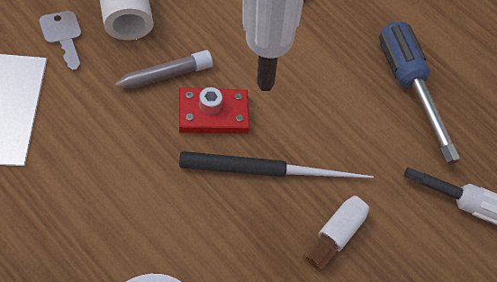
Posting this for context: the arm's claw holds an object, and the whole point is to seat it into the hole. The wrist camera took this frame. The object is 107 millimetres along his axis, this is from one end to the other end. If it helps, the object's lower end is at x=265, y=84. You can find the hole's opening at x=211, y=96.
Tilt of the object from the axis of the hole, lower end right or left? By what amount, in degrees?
Right, 5 degrees
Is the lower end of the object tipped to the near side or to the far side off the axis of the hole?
Far side
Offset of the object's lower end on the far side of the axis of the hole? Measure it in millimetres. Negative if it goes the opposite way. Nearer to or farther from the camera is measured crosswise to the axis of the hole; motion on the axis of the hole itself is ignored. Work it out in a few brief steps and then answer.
Lower end at x=265, y=84, hole at x=211, y=96
Gap along the axis ≈ 73.0 mm
Pushed straight in, it lands at x=245, y=163
Its miss has a component of 60.9 px to the near side
Scale that way ≈ 1.69 px/mm
Offset = 60.9 / 1.69 = 36.0 mm
Answer: -36.0
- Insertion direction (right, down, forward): [-0.20, 0.43, 0.88]
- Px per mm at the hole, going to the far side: 1.6
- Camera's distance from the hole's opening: 27.9 cm
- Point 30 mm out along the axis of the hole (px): x=214, y=63
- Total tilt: 11 degrees
